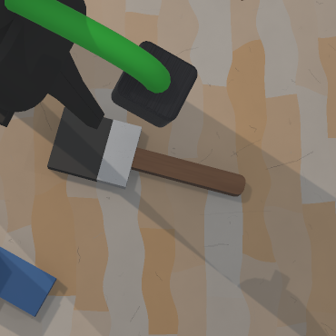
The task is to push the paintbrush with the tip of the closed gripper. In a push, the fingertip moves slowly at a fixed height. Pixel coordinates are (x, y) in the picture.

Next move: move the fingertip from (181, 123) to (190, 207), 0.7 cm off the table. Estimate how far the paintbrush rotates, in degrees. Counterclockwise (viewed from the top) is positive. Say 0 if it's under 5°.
-26
